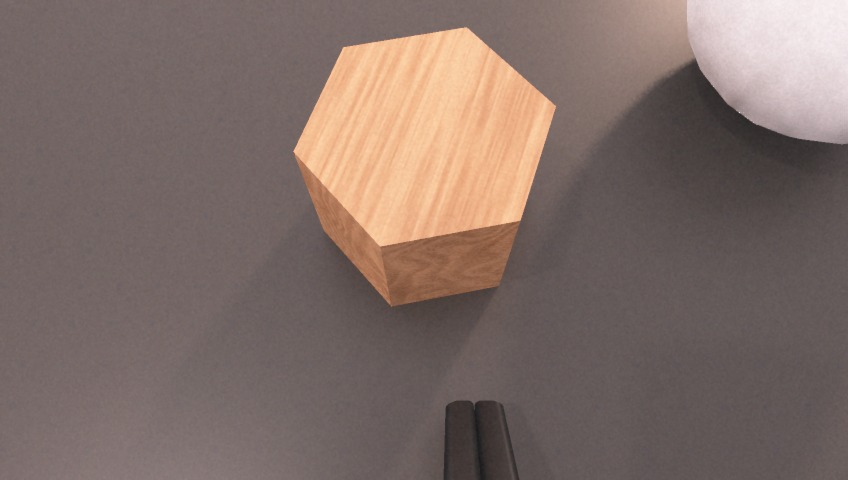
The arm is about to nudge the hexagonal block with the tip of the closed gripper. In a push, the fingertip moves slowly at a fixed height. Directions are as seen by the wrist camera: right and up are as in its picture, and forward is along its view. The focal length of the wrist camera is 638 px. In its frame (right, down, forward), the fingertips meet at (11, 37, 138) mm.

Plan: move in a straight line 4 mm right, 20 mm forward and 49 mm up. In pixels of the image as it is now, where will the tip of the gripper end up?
(484, 192)

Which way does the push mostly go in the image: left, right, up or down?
up

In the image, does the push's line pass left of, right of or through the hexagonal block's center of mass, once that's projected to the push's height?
Right of it

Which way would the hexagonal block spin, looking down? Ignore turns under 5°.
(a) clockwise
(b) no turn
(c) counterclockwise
c

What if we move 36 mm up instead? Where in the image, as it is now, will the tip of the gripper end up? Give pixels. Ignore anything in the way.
(473, 241)

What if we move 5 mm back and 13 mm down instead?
(475, 476)

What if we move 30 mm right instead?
(610, 409)
